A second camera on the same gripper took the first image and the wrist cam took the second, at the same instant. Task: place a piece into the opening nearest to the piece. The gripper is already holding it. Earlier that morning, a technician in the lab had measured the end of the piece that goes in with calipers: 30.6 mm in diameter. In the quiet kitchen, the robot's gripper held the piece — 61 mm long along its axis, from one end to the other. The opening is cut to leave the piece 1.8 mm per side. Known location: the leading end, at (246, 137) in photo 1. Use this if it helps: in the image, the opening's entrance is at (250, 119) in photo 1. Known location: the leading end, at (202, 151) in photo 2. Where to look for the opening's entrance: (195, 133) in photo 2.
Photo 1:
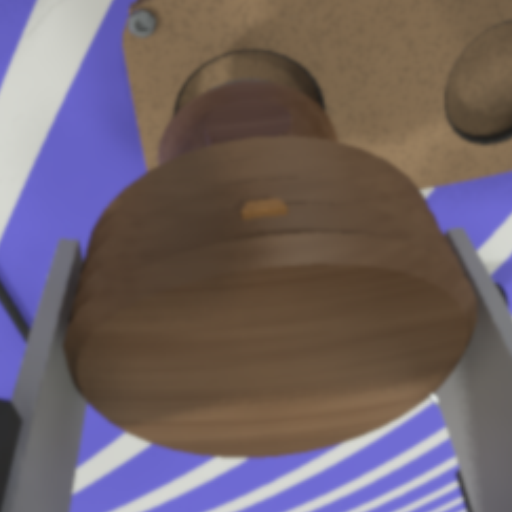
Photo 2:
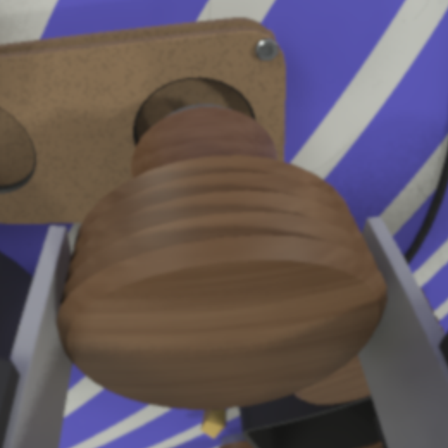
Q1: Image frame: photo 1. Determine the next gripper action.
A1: Shift the piece 0.14 cm right. Then push it straight in.

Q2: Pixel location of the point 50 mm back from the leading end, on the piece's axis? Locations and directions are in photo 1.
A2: (269, 324)

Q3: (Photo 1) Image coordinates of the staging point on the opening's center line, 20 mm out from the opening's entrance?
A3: (256, 170)

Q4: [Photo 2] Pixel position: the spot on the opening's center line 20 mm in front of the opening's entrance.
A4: (200, 176)

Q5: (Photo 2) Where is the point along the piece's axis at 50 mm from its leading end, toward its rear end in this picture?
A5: (220, 304)

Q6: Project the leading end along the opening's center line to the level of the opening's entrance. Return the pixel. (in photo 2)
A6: (200, 134)

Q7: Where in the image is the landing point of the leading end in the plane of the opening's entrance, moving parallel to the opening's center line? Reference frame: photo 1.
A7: (243, 118)

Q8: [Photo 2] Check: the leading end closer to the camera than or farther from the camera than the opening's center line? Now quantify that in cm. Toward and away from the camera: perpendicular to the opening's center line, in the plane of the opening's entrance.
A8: farther, 0.06 cm
